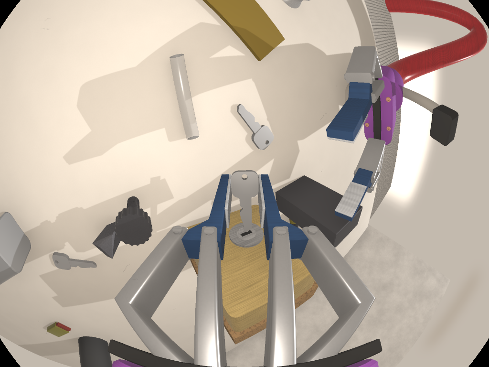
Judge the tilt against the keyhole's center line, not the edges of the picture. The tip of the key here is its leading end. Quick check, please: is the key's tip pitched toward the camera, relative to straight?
Yes
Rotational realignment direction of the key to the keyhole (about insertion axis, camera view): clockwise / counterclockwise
counterclockwise
